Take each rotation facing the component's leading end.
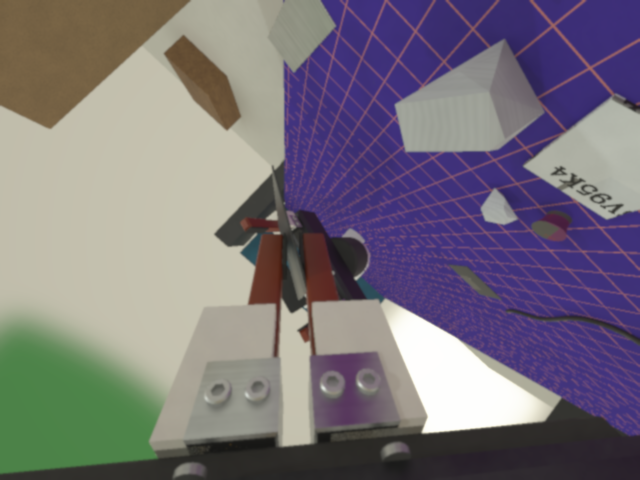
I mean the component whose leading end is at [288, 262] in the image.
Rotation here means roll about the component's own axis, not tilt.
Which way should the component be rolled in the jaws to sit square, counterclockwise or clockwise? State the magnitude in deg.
counterclockwise, 14°
